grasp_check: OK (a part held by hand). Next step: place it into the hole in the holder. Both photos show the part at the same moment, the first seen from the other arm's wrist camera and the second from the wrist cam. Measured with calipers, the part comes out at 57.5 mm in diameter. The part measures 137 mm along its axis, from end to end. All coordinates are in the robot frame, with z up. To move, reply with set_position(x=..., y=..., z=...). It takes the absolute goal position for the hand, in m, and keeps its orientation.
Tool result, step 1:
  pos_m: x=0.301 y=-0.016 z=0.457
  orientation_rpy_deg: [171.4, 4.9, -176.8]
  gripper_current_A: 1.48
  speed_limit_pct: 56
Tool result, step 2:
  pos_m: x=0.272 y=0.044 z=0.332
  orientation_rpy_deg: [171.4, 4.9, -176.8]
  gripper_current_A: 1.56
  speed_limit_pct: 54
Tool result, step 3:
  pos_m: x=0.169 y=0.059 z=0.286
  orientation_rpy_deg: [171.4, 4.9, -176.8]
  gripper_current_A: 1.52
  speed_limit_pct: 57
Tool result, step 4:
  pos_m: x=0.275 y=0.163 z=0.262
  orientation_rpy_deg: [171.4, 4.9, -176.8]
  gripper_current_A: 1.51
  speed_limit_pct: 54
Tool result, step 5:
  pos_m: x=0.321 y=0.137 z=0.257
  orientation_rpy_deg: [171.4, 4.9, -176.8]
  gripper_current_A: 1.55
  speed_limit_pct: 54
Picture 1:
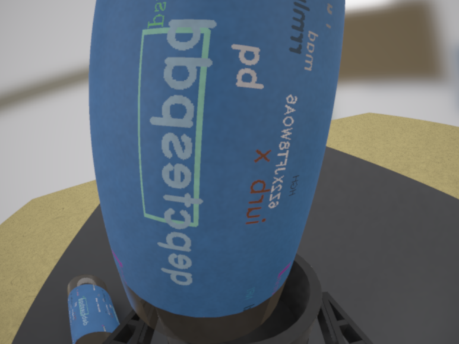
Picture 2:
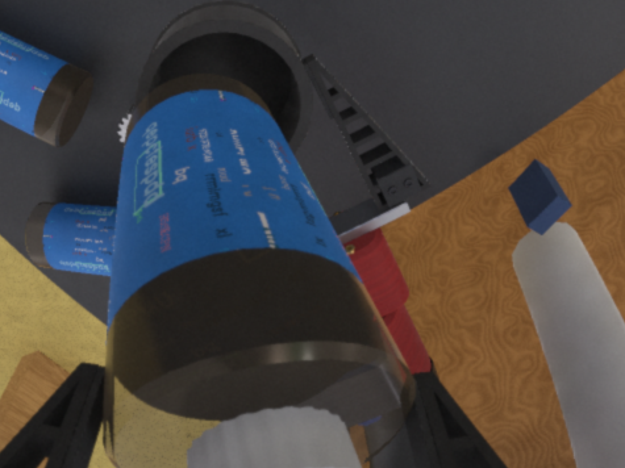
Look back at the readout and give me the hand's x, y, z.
x=0.321 y=0.137 z=0.257
